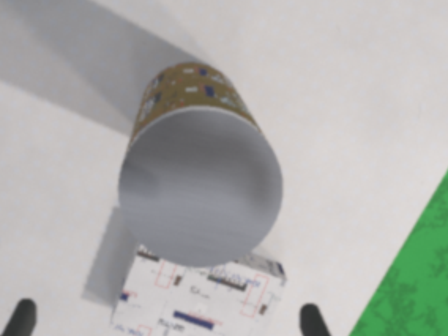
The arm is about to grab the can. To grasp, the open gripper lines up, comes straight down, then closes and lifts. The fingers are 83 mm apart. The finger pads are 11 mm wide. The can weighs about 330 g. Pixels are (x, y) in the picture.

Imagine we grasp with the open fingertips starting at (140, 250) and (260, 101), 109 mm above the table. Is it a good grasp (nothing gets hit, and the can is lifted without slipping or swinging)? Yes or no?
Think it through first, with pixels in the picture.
Way in: clear.
The fingers overlap it by 13 mm from their tips.
Width at the pads: 65 mm
Once gripped, the pads press on it head-on.
Weight: about 330 g
Center of mass: (194, 140), 1 mm horizontally from the middle of where it's gripped
The pads can hold that.
Answer: Yes
